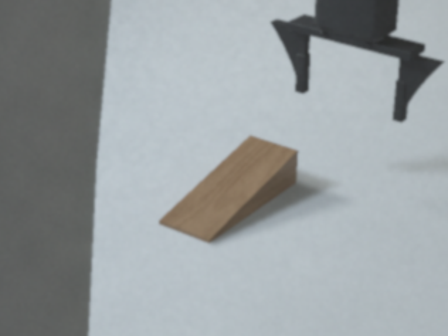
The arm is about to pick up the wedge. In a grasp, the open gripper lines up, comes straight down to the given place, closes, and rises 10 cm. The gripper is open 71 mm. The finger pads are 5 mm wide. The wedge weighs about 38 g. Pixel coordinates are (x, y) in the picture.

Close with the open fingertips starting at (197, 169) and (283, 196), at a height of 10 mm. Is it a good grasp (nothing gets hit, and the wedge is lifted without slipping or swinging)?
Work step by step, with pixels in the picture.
Way in: clear.
The fingers overlap it by 8 mm from their tips.
Width at the pads: 40 mm
Once gripped, the pads press on it head-on.
Weight: about 38 g
Center of mass: (242, 183), 2 mm horizontally from the middle of where it's gripped
The pads can hold that.
Answer: Yes
